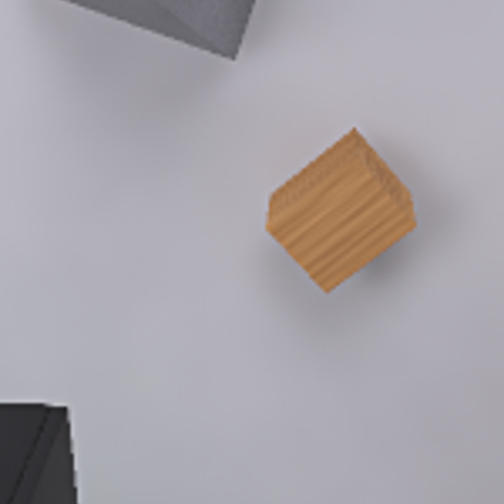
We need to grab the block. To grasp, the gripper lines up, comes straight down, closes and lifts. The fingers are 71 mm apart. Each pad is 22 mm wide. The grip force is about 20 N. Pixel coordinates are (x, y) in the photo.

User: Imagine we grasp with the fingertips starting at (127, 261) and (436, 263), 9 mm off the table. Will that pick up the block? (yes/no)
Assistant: no
